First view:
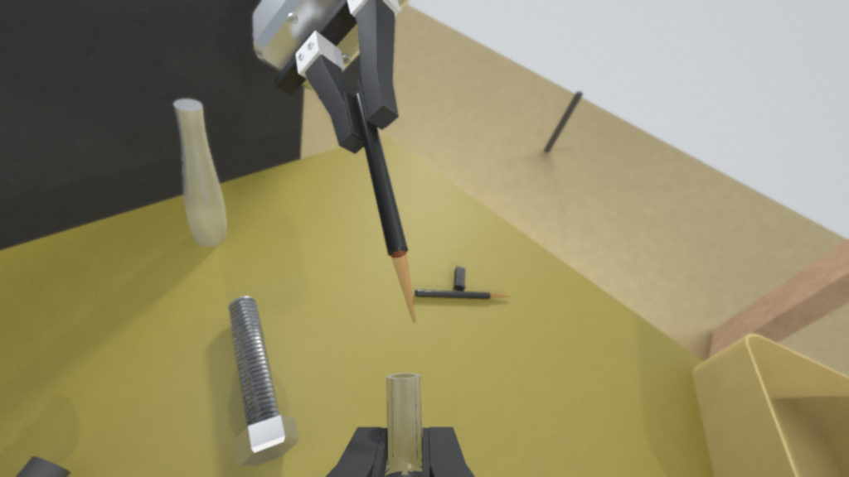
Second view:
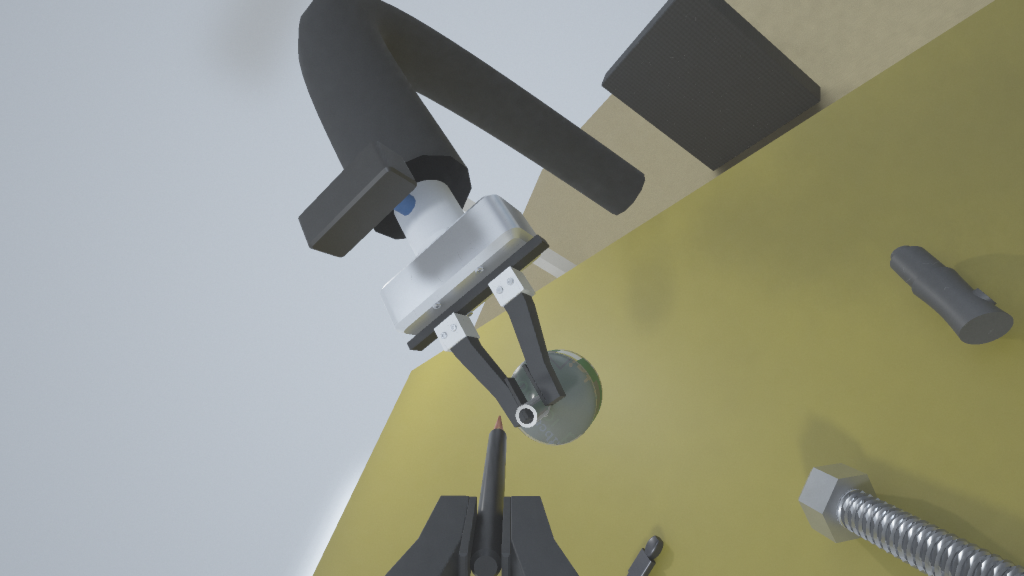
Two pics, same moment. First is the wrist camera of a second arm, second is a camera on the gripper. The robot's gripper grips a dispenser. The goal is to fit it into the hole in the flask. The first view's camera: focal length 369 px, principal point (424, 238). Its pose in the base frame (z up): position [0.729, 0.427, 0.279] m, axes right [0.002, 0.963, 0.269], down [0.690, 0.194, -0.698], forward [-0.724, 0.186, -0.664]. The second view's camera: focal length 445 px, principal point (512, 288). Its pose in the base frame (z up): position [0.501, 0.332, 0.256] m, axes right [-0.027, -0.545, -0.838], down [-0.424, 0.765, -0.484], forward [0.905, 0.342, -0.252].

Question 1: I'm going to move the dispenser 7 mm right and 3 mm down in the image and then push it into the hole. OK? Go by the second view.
No. Swing the dispenser's tail end 19 deg left and 5 deg up in the image, pivoting on its leading end. Then make that move, and guide it straight in.
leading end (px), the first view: (414, 322)
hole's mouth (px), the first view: (403, 375)
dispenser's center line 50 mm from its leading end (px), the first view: (384, 196)
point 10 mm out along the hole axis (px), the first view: (402, 344)
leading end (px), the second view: (499, 416)
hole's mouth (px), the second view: (526, 416)
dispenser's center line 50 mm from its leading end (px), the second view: (495, 463)
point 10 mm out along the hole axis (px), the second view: (520, 420)
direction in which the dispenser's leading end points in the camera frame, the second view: [0.00, -0.04, 1.00]
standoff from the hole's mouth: 17 mm
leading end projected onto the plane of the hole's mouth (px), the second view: (511, 409)
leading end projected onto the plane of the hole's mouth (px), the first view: (416, 379)
